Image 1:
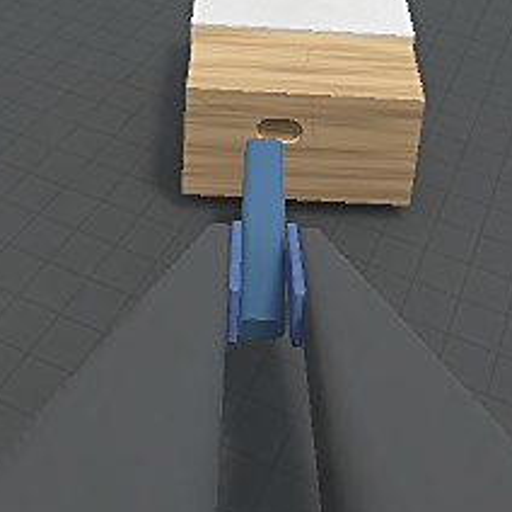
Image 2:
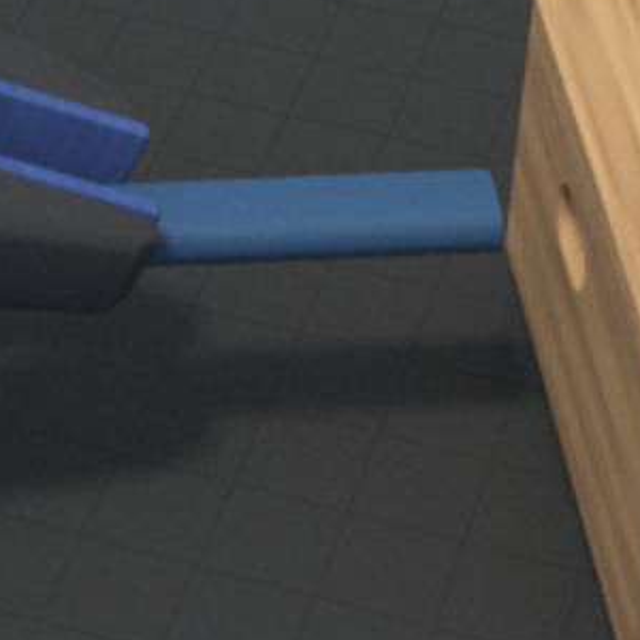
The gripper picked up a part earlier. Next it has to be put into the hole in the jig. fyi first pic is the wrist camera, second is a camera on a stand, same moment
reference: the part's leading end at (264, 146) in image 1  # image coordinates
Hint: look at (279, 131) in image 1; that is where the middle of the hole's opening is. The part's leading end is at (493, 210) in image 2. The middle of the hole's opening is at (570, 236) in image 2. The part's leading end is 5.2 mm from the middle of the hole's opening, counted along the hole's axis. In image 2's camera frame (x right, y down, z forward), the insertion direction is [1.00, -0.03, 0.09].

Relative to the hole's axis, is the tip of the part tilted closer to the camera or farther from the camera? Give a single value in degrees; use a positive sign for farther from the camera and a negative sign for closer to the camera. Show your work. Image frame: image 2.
If it were straight, the part would be seen about 79° from end-on
It's seen about 79° from end-on
Its back end leans 79 - 79 = 0°
Answer: 0
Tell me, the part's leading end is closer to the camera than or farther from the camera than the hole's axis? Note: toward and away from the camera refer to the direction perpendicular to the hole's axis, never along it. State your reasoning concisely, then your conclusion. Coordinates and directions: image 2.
Image 2: tip at (493, 210), hole at (570, 236)
Image 1: tip at (264, 146), hole at (279, 131)
Let g be the gap along the axis, d the offset away from image 2's camera, and s the offset downward in image 2
s ≈ -2.1 mm
In image 2 it looks 5.5 mm out along the axis: 0.98 g + 0.21 d = 5.5
In image 1 it looks -2.8 mm across the axis (right is positive): -0.81 d + 0.59 s = -2.8
Solving: g = 5.2 mm, d = 1.9 mm
Answer: Farther
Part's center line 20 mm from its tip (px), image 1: (262, 225)
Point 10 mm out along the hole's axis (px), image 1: (279, 166)
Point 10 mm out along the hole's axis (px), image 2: (433, 241)
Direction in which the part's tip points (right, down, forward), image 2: [1.00, -0.03, 0.08]
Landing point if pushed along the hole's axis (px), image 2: (563, 207)
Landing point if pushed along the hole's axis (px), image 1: (264, 128)
